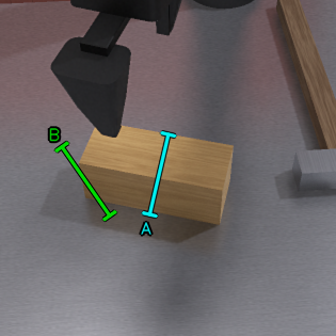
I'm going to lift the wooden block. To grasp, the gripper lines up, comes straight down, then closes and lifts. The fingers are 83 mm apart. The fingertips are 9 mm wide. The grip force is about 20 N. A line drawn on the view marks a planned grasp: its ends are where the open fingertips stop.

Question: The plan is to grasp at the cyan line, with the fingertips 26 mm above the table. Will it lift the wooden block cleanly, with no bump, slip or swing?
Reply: Yes.
